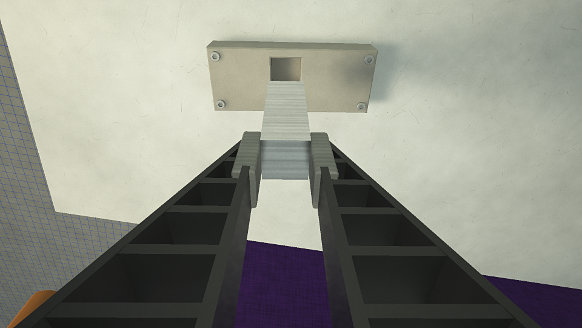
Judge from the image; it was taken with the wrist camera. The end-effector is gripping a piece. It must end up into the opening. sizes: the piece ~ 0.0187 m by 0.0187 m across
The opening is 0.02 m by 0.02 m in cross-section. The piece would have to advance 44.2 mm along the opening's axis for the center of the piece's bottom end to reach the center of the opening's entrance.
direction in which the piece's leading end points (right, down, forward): [-0.01, -0.60, 0.80]
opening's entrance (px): (285, 73)
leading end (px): (285, 97)
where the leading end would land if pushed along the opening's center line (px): (285, 73)
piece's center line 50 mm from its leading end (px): (285, 148)
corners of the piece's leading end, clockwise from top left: (268, 80), (303, 81), (301, 113), (269, 112)
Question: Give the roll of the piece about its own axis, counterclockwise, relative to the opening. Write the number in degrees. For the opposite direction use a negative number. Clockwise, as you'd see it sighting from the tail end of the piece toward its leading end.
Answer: 0
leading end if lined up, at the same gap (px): (285, 97)
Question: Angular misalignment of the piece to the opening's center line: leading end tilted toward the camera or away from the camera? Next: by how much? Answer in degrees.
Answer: toward, 3°
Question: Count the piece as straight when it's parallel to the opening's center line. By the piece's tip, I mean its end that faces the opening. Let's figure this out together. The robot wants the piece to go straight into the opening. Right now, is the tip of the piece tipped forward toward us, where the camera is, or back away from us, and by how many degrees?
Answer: Forward toward us, 3 degrees.
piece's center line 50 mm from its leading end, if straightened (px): (285, 142)
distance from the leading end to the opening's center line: 0.1 mm
